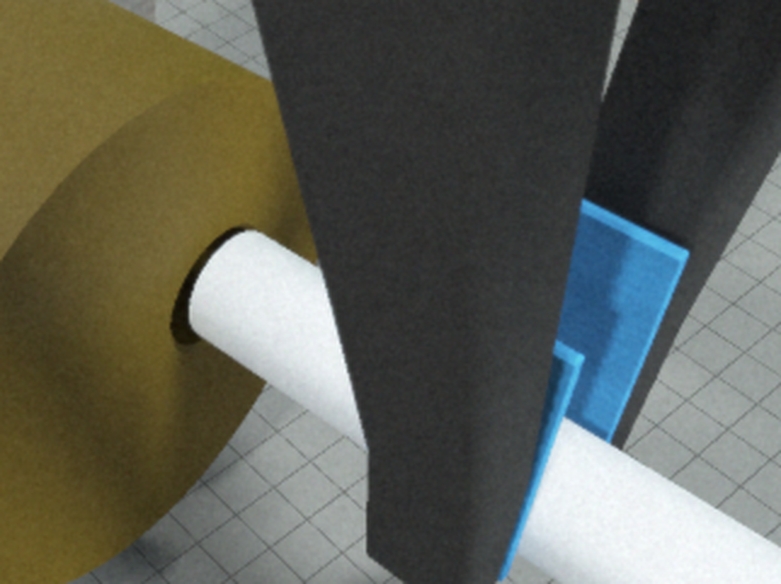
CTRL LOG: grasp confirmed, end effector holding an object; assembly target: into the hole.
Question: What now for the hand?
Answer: Swing the object's tail end 3 degrees away from the camera, pivoting on its leading end. Shift the object 1 mm down in the image and 2 mm away from the camera. Then slide it straight in.
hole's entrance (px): [218, 290]
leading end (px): [230, 284]
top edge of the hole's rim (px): [252, 233]
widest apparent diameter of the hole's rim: 132 px
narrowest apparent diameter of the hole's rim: 60 px
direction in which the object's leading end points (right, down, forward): [-0.70, -0.55, 0.45]
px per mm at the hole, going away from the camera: 3.8
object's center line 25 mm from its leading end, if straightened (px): [406, 391]
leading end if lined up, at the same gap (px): [230, 298]
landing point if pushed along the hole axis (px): [217, 277]
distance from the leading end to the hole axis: 2 mm
